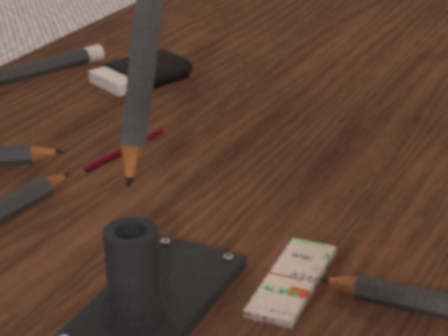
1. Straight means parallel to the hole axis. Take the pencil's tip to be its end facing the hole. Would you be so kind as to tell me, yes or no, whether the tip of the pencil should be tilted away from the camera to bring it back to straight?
Yes

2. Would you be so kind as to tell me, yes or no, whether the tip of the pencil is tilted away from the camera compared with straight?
No

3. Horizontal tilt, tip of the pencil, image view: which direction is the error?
Left

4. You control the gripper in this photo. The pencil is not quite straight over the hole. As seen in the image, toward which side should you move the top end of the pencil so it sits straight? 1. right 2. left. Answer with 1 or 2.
2
